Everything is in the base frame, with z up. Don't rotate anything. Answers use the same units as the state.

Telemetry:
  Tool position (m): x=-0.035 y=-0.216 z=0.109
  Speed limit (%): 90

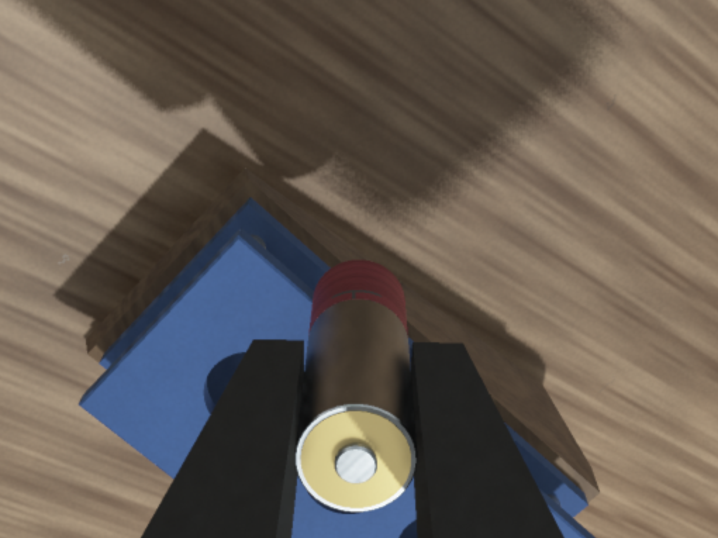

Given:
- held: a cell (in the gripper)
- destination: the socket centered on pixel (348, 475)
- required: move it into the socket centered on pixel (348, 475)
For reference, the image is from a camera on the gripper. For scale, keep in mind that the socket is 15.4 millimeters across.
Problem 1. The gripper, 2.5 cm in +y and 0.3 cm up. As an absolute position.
x=-0.035 y=-0.191 z=0.112
